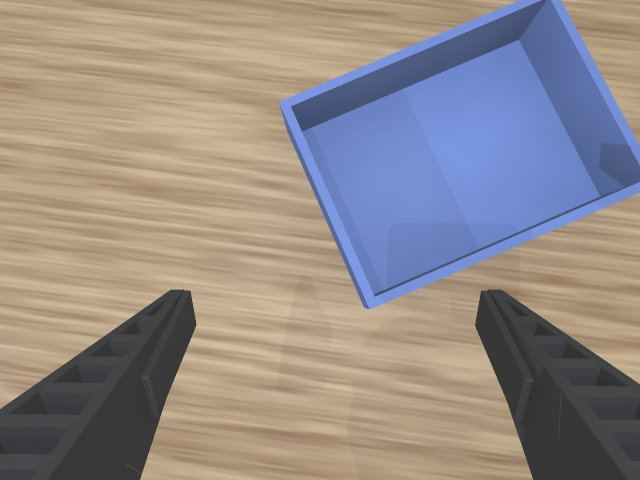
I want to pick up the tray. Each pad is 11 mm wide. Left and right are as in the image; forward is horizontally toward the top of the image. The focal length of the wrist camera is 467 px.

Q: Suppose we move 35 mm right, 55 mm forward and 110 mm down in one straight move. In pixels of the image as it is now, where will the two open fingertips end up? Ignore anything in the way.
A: (333, 190) and (477, 189)

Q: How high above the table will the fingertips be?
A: 2 mm

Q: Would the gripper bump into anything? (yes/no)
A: yes

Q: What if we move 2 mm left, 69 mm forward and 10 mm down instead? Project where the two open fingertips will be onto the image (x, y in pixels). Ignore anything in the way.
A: (204, 66) and (450, 63)
